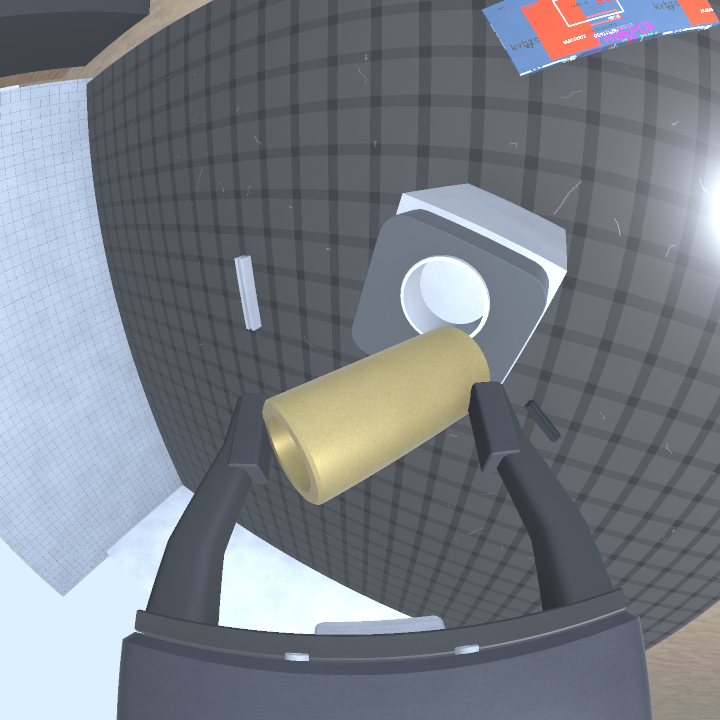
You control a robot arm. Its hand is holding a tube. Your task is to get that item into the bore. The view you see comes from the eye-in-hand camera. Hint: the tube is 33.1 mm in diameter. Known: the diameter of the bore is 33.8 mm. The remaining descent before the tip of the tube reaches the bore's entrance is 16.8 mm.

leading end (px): (454,368)
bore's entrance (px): (442,302)
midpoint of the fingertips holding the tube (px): (371,400)
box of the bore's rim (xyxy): [403, 260, 484, 341]
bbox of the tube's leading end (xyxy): [422, 325, 490, 409]
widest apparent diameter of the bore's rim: 85 px
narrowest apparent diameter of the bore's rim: 75 px
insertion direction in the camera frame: [0.49, -0.45, 0.74]
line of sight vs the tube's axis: 47 degrees
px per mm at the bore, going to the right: 2.4
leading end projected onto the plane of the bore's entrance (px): (465,349)
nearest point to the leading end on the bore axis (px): (428,317)

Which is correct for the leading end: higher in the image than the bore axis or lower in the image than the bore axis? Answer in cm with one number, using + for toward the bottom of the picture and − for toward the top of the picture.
1.79

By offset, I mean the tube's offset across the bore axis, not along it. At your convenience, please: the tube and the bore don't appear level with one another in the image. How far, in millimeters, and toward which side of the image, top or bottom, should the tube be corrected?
Toward the top, 17.9 mm

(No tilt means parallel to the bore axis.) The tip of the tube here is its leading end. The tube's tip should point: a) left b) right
a

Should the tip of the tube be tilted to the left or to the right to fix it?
The tip should be tilted to the left.
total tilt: 24 degrees
